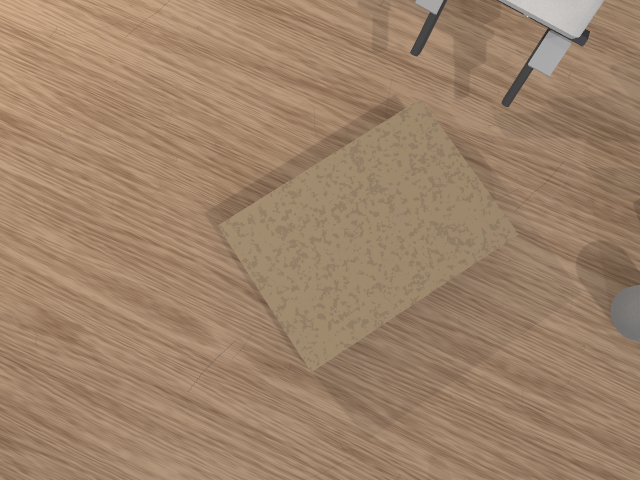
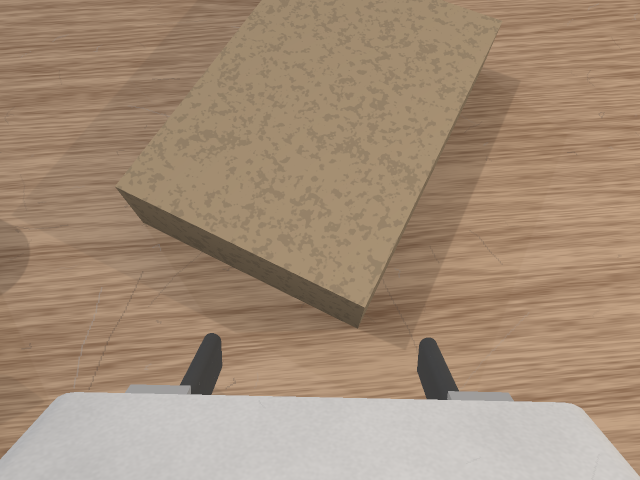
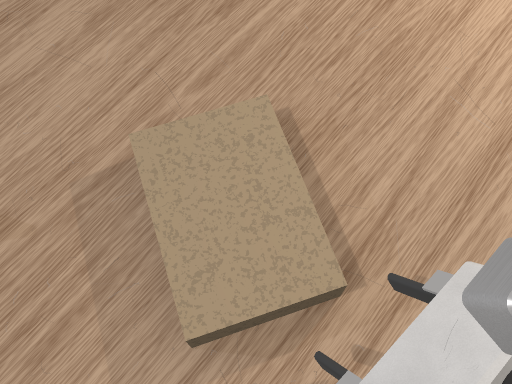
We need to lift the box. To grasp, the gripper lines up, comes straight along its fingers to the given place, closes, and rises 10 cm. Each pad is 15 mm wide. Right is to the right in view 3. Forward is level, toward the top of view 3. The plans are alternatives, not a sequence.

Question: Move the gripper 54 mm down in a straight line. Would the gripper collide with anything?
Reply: Yes.

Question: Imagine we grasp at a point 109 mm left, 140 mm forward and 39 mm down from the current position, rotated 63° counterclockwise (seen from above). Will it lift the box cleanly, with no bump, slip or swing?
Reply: No

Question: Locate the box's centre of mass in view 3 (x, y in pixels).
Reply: (231, 213)
